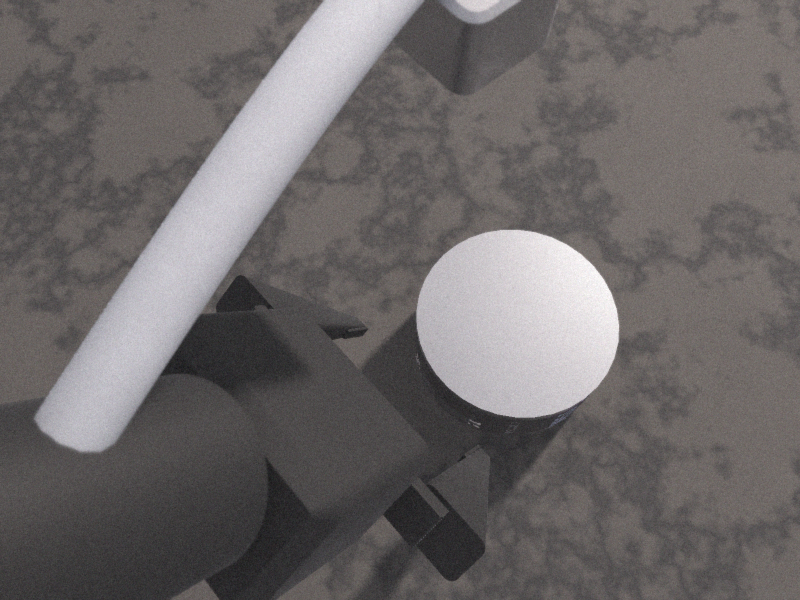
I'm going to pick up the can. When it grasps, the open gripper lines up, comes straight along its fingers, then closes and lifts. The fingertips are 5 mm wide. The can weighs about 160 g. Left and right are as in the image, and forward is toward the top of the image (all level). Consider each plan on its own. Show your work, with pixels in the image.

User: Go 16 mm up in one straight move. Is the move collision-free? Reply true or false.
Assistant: Path of the gripper's tip: [418, 388] to [419, 377]
Height above the table: 25 mm to 41 mm
Nothing is in the way.
Answer: true

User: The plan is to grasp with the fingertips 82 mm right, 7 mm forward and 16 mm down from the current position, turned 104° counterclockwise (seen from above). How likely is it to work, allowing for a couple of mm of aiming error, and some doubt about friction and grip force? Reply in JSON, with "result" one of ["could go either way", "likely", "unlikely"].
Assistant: Open fingertips: [564, 446] and [635, 325]
Their height above the table: 9 mm
Way in: clear.
Between the pads: nothing. They close 1 mm to the side of it.
Answer: {"result": "unlikely"}
